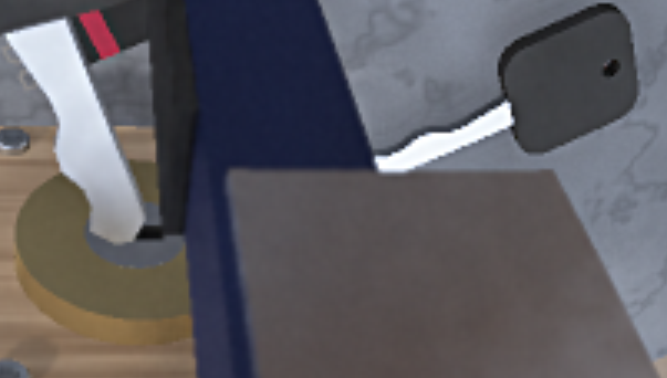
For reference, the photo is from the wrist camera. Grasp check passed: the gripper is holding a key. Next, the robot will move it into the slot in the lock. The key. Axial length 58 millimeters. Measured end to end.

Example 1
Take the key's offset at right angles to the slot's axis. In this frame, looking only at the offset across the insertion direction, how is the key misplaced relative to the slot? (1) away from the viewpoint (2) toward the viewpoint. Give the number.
2
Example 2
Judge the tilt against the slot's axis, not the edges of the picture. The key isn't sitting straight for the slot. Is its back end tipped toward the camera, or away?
Toward
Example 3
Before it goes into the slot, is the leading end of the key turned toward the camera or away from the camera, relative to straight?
away
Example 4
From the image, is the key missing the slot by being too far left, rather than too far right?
Yes
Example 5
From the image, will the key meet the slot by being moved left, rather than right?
No
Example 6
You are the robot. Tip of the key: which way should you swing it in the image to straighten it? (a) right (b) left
b
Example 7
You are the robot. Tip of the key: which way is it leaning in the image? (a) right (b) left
a
